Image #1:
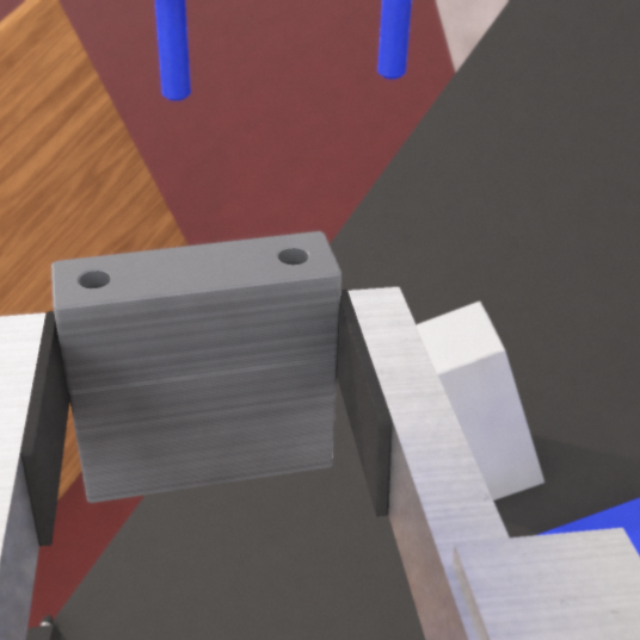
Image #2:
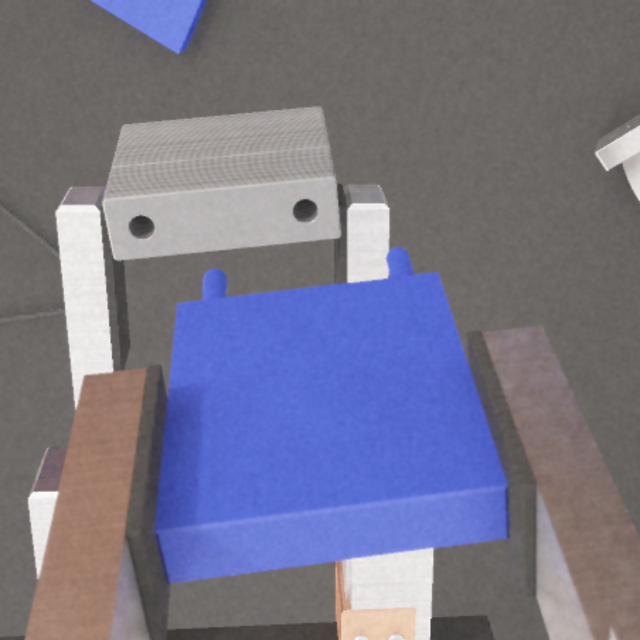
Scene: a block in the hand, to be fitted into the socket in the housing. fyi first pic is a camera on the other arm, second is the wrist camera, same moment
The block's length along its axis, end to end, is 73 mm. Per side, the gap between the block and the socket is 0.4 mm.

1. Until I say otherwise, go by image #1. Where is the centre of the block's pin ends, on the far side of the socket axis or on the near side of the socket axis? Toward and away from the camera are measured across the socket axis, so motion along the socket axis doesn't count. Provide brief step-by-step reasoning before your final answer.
Image #1: tip at (286, 85), socket at (195, 266)
Image #2: tip at (306, 267), socket at (224, 219)
Let g be the gap along the axis, d the offset away from image #1's camera, and s the offset to the right in image #1
s ≈ 14.1 mm
In image #1 it looks 24.8 mm out along the axis: 0.82 g + 0.57 d - 0.03 s = 24.8
In image #2 it looks 7.3 mm out along the axis: 0.39 g - 0.92 d - 0.01 s = 7.3
Solving: g = 28.1 mm, d = 3.8 mm
=> Far side
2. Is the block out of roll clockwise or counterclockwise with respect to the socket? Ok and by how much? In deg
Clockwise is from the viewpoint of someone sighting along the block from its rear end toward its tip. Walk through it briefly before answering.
Across its tip, its midline runs from (163, 97) to (404, 74)
Matched to the socket, that would run from (162, 97) to (404, 74)
So it's rolled about 1° counterclockwise
=> 1° counterclockwise
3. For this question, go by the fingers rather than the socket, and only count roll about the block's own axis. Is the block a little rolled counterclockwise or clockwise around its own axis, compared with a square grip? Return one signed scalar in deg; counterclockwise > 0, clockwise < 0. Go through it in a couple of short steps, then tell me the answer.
Across its tip, its midline runs from (163, 97) to (404, 74)
Square in the fingers, that would run from (162, 97) to (404, 74)
So it's rolled about 1° counterclockwise
=> 1
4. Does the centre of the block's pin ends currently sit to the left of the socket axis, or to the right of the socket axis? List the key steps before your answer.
Tip at (286, 85), socket at (195, 266)
Gap along the axis ≈ 27.9 mm
Pushed straight in, it lands at (285, 250)
Its miss has a component of 90.3 px right
Scale that way ≈ 6.38 px/mm
Offset = 90.3 / 6.38 = 14.2 mm
=> Right
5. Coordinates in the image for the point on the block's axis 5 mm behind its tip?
(286, 51)
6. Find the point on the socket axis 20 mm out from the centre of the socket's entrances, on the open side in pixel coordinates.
(188, 151)
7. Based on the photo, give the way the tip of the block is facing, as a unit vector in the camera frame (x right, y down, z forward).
[0.01, 0.79, 0.61]
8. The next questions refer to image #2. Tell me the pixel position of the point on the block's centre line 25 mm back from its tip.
(314, 338)
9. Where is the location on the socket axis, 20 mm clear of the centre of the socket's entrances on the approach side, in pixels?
(222, 264)
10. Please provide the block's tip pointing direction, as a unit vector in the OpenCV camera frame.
[-0.11, -0.52, 0.85]
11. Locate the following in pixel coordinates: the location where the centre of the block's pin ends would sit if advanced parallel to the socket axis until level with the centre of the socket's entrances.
(299, 203)
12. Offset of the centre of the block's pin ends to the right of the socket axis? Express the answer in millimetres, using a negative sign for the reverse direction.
14.4
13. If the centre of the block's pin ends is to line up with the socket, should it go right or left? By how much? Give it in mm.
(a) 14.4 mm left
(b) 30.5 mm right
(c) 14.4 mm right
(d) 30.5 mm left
a
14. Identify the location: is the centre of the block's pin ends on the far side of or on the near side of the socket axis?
Near side
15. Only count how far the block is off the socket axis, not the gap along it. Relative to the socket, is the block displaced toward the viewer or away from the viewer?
Toward the viewer
